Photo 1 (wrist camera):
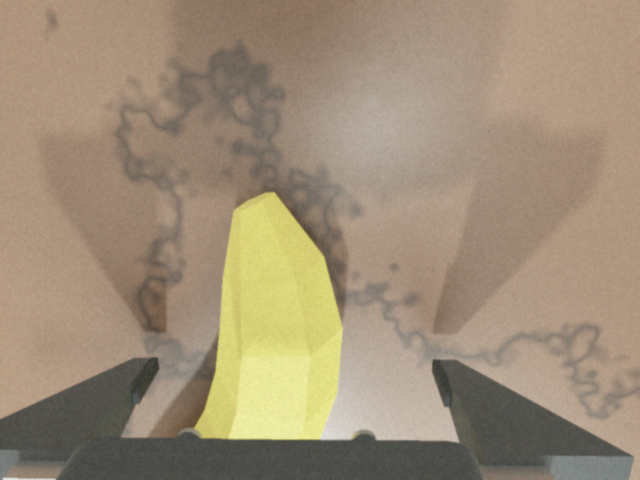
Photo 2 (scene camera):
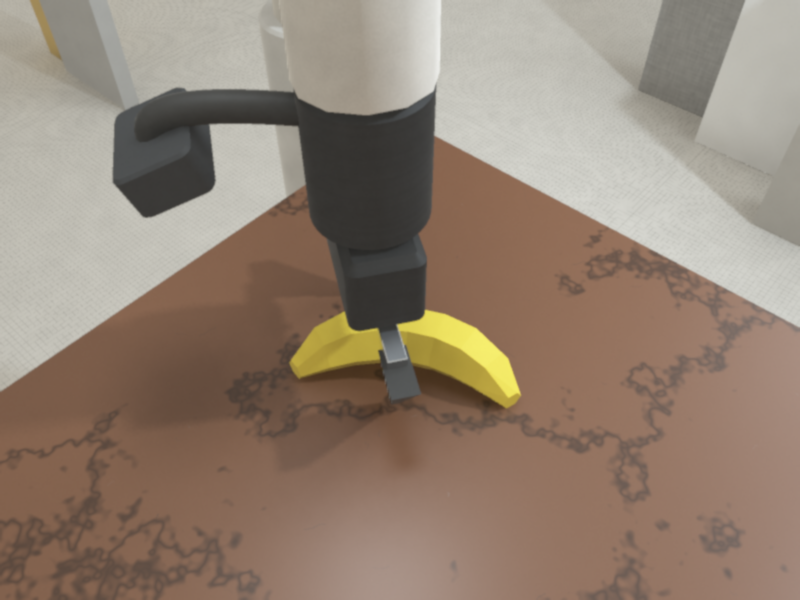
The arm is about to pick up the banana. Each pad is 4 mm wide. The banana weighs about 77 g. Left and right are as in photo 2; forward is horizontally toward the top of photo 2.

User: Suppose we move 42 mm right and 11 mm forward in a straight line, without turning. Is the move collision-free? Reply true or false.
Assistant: false
